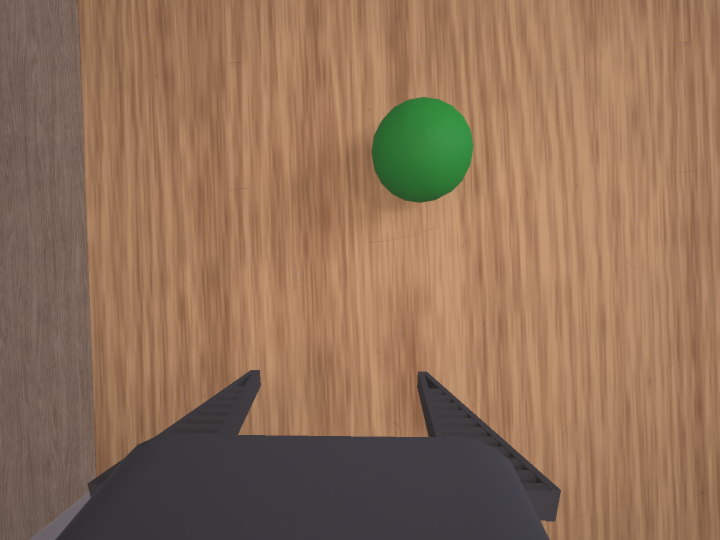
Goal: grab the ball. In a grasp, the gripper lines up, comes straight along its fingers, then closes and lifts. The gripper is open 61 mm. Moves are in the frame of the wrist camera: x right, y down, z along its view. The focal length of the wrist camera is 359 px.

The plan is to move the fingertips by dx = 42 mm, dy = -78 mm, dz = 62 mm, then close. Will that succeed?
No.

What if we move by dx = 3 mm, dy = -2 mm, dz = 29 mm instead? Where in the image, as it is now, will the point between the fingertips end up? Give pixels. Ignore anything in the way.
[347, 354]

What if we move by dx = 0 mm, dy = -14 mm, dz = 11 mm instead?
[340, 337]

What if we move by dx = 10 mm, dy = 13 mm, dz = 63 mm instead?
[363, 368]

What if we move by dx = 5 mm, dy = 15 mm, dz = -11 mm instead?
[350, 429]
